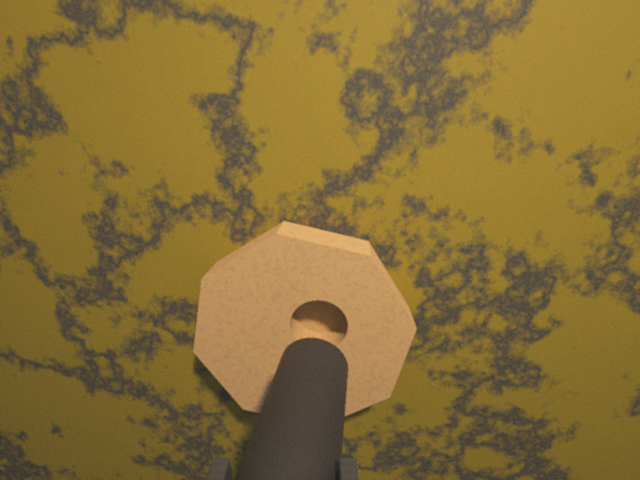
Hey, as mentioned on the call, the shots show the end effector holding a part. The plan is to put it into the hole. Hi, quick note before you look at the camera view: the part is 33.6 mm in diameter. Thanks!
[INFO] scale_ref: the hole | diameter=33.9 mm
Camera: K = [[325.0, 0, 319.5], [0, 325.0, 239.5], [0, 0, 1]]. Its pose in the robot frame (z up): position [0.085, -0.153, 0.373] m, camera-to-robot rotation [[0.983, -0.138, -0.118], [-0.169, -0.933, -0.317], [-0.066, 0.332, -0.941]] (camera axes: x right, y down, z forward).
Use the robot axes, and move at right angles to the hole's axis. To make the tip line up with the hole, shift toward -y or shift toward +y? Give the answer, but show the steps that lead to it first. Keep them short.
Move to the right ≈ -0.1 mm, along [0.96, -0.27, 0.00]
Move further from the camera ≈ -1.5 mm, along [-0.27, -0.96, 0.00]
y: -0.1 × -0.27 + -1.5 × -0.96 = 1.5 mm
So: +y
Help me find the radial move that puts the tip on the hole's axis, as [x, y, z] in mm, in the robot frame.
[0.3, 1.5, 0.0]
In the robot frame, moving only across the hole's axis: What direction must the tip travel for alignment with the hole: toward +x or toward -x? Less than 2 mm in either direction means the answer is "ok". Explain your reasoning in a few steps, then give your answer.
Move to the right ≈ -0.1 mm, along [0.96, -0.27, 0.00]
Move further from the camera ≈ -1.5 mm, along [-0.27, -0.96, 0.00]
x: -0.1 × 0.96 + -1.5 × -0.27 = 0.3 mm
So: ok
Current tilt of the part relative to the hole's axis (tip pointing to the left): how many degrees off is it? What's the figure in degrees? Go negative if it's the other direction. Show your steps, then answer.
Tip at (314, 366)
50 mm back along its center line: (292, 465)
If it were straight, that would be at (302, 467)
The difference has a component of 10.2 px to the left
At about 2.89 px/mm, that's 10.2 / 2.89 = 3.5 mm
Its tail end leans asin(3.5 / 50) = 4° that way, so its tip points to the right
So: -4
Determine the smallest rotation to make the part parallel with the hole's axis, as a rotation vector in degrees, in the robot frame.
[2, 4, 0]
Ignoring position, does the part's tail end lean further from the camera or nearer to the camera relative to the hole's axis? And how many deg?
1° nearer
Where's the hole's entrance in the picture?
(318, 325)
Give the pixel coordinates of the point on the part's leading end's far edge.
(310, 393)
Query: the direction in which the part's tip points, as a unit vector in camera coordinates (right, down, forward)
[0.14, -0.31, 0.94]
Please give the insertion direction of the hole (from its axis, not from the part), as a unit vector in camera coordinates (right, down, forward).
[0.07, -0.33, 0.94]
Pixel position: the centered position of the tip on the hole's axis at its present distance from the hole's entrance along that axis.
(314, 364)
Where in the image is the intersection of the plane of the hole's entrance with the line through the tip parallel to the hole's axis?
(318, 328)
